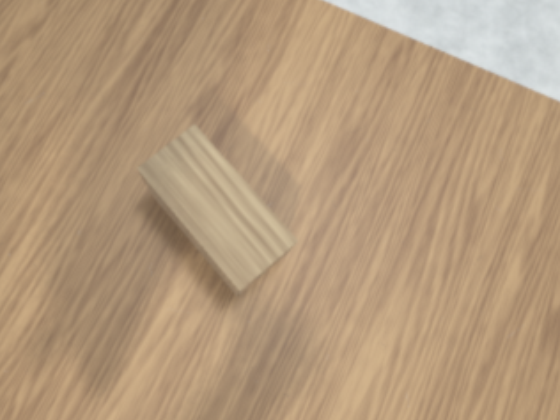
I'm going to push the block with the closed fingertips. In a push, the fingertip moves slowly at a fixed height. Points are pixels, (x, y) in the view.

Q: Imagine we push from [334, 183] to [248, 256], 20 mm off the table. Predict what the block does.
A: It slides, and turns clockwise by about 40° (seen from above).
